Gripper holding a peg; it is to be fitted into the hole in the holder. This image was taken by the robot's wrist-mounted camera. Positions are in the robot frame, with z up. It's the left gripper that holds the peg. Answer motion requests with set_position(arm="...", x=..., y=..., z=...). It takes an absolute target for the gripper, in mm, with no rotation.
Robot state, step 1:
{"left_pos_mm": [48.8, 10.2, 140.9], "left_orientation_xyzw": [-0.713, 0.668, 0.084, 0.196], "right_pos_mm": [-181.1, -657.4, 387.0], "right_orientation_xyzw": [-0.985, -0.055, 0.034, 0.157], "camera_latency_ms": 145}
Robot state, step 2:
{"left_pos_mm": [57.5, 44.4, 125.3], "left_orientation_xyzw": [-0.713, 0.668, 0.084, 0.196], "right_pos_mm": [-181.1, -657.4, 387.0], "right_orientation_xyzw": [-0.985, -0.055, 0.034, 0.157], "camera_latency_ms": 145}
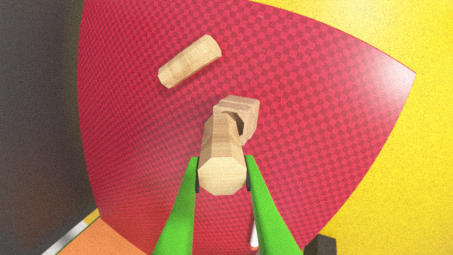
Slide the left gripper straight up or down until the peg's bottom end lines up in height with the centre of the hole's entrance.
set_position(arm="left", x=57.5, y=44.4, z=112.2)
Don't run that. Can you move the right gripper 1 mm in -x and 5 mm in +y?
set_position(arm="right", x=-182.1, y=-652.4, z=387.0)
